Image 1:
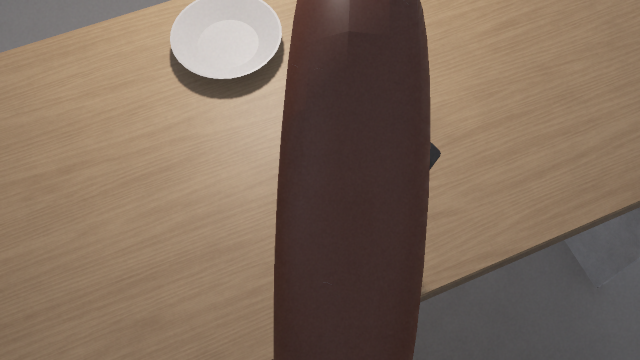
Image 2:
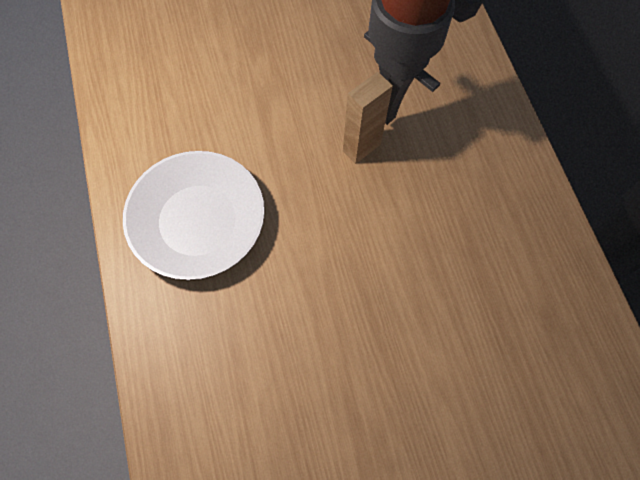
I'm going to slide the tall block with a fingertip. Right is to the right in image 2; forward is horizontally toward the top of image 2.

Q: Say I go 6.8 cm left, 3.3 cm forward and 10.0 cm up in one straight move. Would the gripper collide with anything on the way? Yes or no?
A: No
